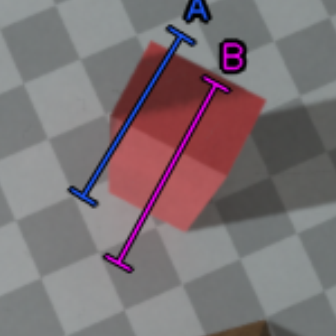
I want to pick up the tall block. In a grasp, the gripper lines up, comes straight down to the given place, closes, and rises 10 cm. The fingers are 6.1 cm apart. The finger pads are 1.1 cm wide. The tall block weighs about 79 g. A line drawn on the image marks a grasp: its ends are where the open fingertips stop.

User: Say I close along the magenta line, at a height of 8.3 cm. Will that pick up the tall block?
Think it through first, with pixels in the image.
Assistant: Open fingertips: (118, 263) and (216, 84)
Way in: clear.
The fingers overlap it by 3.0 cm from their tips.
Width at the pads: 2.5 cm
Once gripped, the pads press on it head-on.
Weight: about 79 g
Center of mass: (171, 155), 0.2 cm horizontally from the middle of where it's gripped
The pads can hold that.
Answer: Yes.
